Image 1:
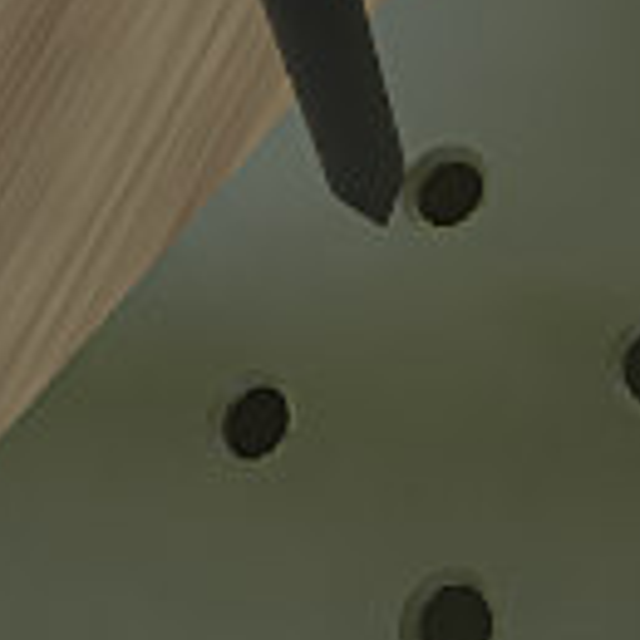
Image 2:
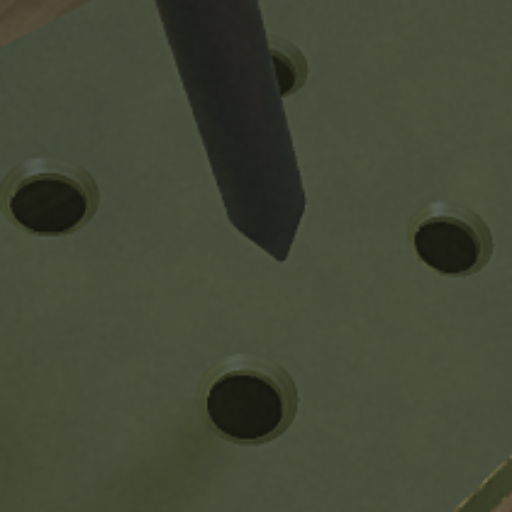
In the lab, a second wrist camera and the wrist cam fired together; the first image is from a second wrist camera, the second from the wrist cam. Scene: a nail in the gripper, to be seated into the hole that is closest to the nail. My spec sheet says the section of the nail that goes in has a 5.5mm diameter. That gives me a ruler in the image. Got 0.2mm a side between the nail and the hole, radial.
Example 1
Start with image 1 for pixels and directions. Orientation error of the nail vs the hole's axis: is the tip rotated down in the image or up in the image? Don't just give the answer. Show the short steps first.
Tip at [382, 222]
20 mm back along its center line: [339, 86]
If it were straight, that would be at [249, 124]
The difference has a component of 34.9 px up in the image
At about 14.75 px/mm, that's 34.9 / 14.75 = 2.4 mm
Its back end leans asin(2.4 / 20) = 7° that way, so its tip points down in the image
Answer: down
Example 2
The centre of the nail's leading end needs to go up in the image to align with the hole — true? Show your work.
Tip at [382, 222], hole at [445, 189]
Gap along the axis ≈ 10.9 mm
Pushed straight in, it lands at [438, 263]
Its miss has a component of 74.2 px down in the image
Scale that way ≈ 11.66 px/mm
Offset = 74.2 / 11.66 = 6.4 mm
Answer: yes
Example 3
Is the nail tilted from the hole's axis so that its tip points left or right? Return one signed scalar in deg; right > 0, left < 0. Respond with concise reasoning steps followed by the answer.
Tip at [382, 222]
20 mm back along its center line: [339, 86]
If it were straight, that would be at [249, 124]
The difference has a component of 80.2 px right
At about 14.55 px/mm, that's 80.2 / 14.55 = 5.5 mm
Its back end leans asin(5.5 / 20) = 16° that way, so its tip points left
Answer: -16
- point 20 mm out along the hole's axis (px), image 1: [338, 97]
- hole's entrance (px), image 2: [247, 398]
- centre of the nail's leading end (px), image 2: [281, 256]
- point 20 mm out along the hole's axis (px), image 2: [290, 263]
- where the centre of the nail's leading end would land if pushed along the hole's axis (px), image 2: [259, 328]
